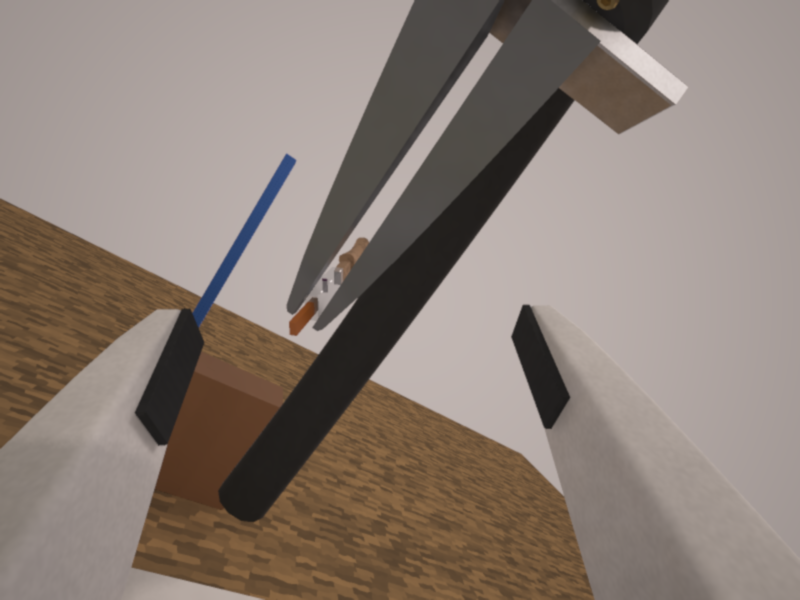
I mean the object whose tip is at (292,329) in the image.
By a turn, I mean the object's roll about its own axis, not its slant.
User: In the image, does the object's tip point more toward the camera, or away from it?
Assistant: toward
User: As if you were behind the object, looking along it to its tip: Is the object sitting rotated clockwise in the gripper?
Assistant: yes
